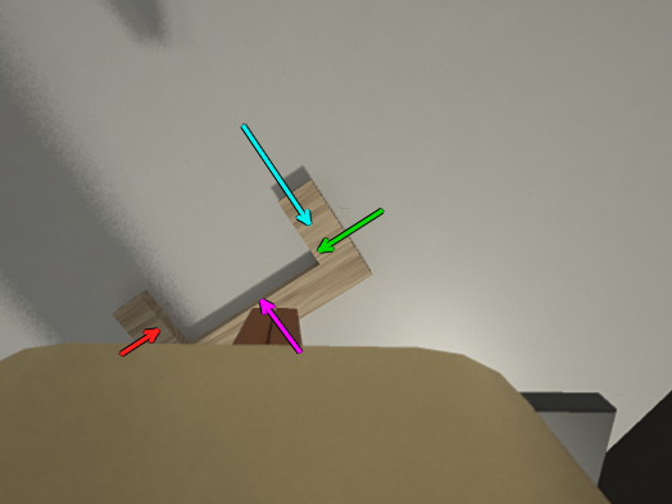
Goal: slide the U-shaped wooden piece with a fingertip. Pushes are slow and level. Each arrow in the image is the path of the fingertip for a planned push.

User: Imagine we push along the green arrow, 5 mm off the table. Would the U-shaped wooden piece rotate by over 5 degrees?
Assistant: No.
